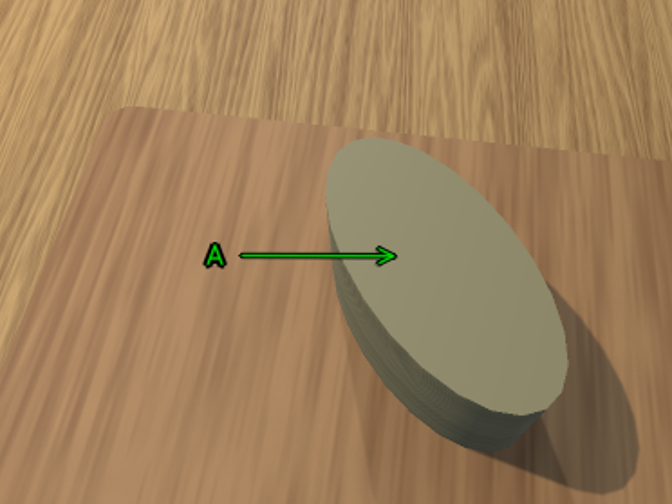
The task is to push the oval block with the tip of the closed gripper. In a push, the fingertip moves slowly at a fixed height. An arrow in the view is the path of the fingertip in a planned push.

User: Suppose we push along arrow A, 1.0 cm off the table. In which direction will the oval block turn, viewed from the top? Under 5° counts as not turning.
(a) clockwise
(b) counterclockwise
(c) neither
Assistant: a
